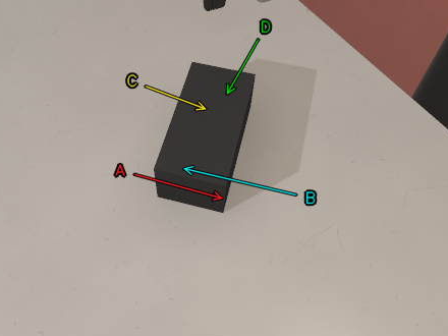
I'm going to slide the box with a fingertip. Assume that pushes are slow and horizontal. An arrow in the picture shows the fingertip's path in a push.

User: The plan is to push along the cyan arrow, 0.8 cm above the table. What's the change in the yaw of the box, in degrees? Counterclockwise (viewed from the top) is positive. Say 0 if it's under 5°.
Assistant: -39

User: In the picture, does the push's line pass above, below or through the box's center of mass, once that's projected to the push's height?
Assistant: Below it

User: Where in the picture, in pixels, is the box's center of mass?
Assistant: (207, 134)

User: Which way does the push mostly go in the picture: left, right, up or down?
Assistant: left
